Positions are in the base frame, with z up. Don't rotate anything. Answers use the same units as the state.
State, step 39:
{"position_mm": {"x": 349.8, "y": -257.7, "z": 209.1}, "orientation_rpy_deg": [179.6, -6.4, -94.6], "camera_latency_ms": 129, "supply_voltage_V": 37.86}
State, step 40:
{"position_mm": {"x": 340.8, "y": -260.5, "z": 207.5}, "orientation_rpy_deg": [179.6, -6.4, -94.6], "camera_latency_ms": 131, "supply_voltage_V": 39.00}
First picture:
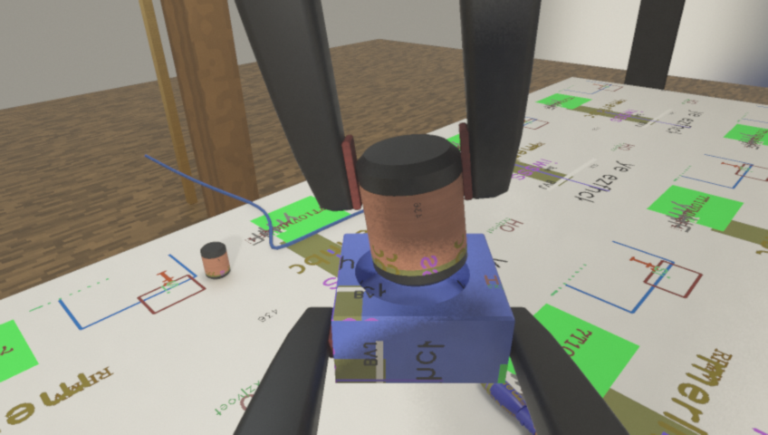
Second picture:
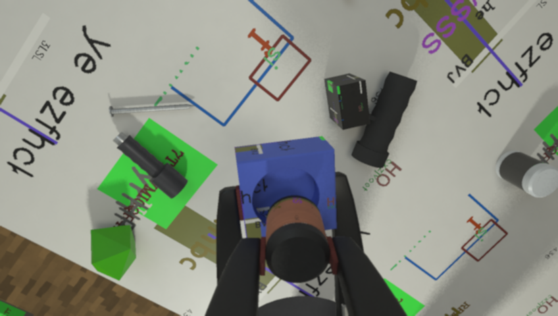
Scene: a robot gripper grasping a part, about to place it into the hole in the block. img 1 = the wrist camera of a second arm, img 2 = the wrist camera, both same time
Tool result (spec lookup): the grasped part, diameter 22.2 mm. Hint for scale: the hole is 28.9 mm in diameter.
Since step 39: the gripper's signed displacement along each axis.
{"x": -9.0, "y": -2.8, "z": -1.6}
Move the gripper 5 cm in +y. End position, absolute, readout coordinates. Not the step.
{"x": 340.8, "y": -210.5, "z": 207.5}
